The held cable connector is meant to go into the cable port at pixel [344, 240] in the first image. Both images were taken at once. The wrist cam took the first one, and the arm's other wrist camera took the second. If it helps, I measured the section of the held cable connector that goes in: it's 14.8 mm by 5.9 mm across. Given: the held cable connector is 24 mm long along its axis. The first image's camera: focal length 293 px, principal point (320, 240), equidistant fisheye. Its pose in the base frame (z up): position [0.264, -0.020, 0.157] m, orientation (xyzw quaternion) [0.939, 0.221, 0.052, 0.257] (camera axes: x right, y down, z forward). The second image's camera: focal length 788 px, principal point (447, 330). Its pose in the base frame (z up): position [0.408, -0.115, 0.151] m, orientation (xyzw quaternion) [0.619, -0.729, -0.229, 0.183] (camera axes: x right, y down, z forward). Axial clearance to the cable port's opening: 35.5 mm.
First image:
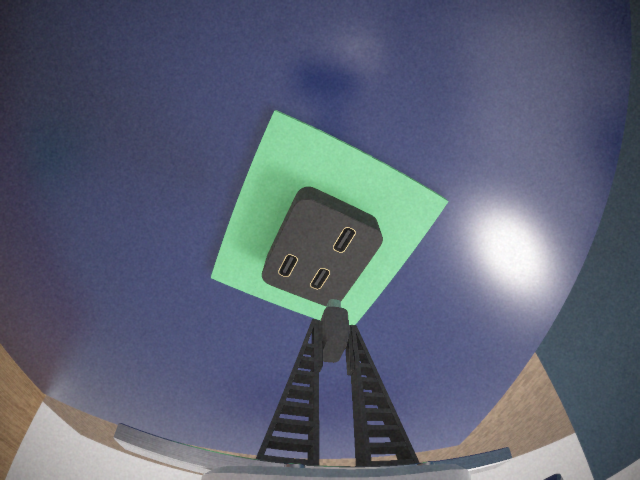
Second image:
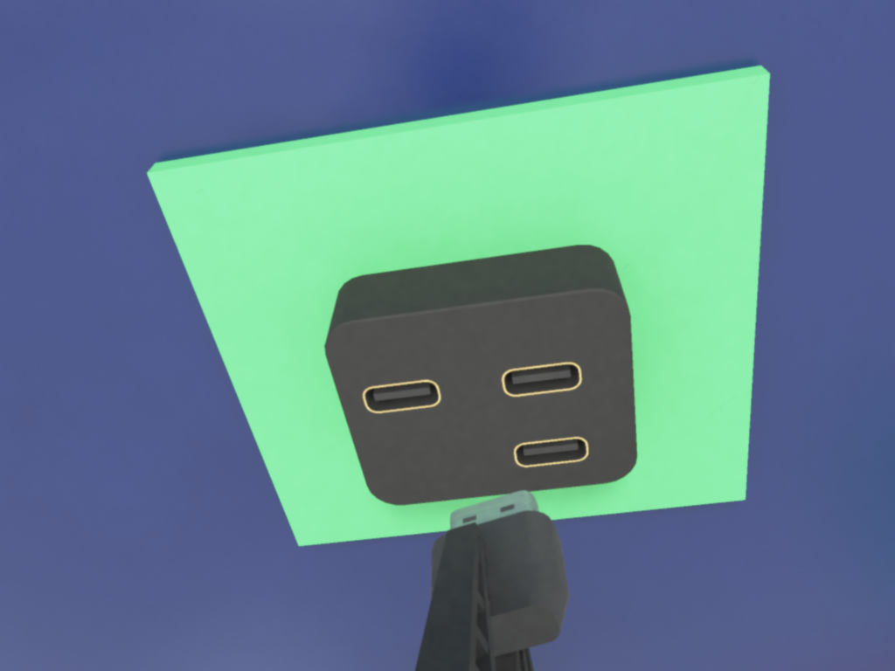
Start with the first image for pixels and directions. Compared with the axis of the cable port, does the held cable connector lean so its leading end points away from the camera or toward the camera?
Toward
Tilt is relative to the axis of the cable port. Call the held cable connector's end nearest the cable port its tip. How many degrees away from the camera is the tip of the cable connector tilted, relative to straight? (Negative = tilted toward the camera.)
-2°
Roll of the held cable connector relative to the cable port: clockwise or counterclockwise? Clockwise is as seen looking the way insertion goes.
Counterclockwise
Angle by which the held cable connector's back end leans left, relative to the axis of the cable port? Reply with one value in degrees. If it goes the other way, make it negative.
-1
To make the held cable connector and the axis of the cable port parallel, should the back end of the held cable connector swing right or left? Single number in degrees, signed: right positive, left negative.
-1
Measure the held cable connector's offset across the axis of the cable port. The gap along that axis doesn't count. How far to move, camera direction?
16.4 mm toward the camera.
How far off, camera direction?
16.4 mm too far from the camera.
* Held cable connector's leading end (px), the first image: (331, 310)
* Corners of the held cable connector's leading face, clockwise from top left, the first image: (329, 298), (341, 300), (333, 321), (321, 319)
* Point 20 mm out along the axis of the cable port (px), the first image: (346, 261)
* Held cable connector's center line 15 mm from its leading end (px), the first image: (332, 335)
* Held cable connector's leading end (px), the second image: (493, 511)
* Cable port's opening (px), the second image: (401, 396)
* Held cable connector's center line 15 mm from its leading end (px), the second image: (498, 583)
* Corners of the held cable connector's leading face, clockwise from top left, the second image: (446, 511), (529, 486), (541, 510), (459, 534)
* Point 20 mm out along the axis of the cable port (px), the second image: (394, 464)
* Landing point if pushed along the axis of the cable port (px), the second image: (488, 381)
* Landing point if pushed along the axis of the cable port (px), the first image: (330, 266)
